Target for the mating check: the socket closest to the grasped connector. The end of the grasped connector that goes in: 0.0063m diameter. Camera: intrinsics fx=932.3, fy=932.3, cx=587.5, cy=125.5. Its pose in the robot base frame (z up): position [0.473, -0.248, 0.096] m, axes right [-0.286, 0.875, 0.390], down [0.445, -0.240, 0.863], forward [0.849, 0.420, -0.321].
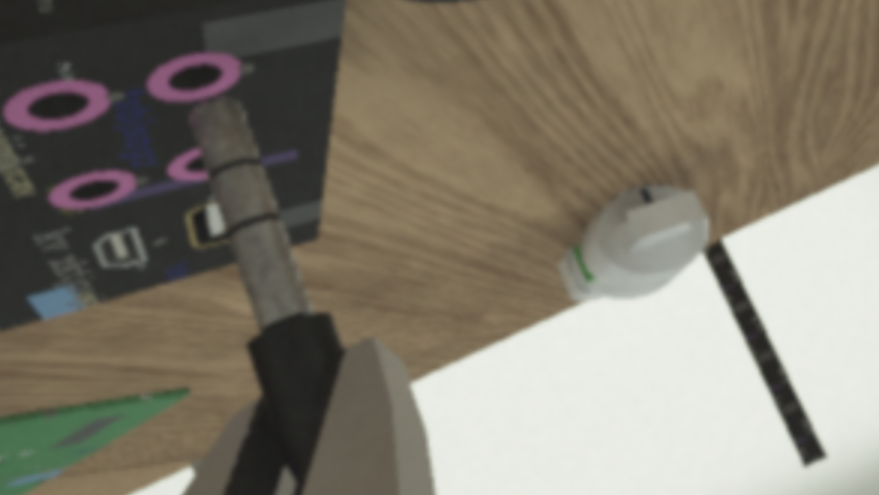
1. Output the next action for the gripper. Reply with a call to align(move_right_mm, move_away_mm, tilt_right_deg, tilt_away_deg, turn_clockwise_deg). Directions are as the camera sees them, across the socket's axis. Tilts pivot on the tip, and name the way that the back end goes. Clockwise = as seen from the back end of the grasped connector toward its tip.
align(-1.0, 0.8, -2, -2, 0)
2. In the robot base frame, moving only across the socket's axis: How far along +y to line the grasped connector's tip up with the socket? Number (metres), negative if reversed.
-0.001
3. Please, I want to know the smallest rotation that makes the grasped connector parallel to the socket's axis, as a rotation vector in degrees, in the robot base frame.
[2, -2, 0]
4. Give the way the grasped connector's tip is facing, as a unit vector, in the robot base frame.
[-0.04, -0.03, -1.00]
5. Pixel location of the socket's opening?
x=195, y=77
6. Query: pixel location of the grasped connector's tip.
x=213, y=105
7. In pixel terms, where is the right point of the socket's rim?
x=222, y=70
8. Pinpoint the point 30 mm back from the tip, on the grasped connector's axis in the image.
x=289, y=329
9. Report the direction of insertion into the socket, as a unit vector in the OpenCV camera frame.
[-0.39, -0.86, 0.32]
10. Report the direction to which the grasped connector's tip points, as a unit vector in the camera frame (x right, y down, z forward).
[-0.40, -0.87, 0.27]
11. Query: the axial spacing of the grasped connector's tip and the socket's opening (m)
0.005 m
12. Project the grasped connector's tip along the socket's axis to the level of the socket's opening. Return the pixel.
x=203, y=72
